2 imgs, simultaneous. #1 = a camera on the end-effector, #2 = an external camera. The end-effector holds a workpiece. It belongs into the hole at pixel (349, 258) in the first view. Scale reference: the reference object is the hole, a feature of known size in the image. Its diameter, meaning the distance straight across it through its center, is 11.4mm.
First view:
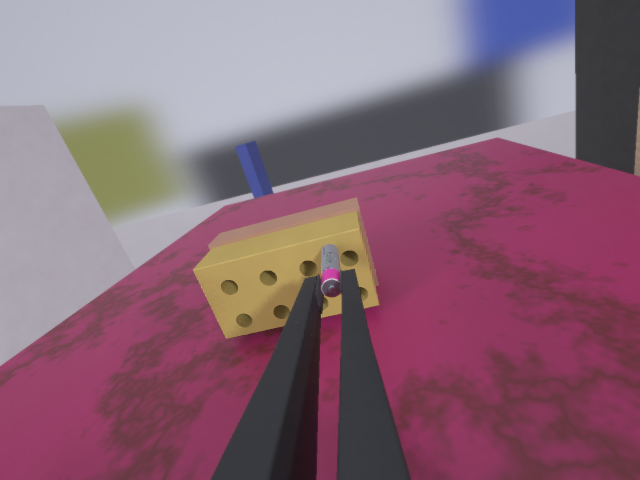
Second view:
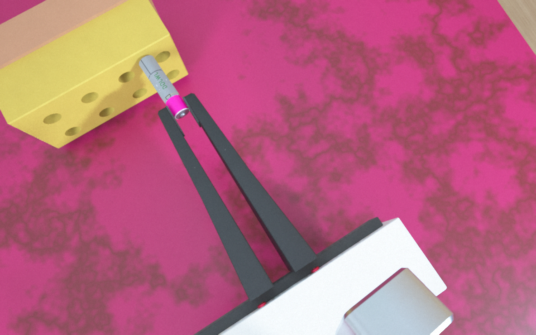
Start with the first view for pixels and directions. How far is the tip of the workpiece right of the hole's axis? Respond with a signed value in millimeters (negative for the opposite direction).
-12.1
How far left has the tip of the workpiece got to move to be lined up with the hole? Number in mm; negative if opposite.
-12.1
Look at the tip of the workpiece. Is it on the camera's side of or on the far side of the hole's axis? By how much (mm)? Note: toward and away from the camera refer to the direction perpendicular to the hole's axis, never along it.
5.8 mm to the camera's side
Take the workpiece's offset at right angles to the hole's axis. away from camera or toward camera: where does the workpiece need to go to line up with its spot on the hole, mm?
away from camera, 5.8 mm
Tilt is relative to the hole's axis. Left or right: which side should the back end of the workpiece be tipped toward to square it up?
Left
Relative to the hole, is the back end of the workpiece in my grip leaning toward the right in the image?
Yes
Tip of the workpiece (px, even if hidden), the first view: (329, 251)
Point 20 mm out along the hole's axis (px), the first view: (350, 274)
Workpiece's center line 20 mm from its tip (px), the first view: (330, 266)
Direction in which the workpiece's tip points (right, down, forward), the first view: [-0.03, -0.34, 0.94]
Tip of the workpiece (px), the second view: (146, 60)
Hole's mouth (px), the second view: (162, 56)
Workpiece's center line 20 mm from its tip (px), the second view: (162, 84)
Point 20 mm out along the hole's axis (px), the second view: (177, 80)
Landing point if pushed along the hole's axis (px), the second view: (144, 58)
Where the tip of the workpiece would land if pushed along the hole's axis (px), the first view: (329, 250)
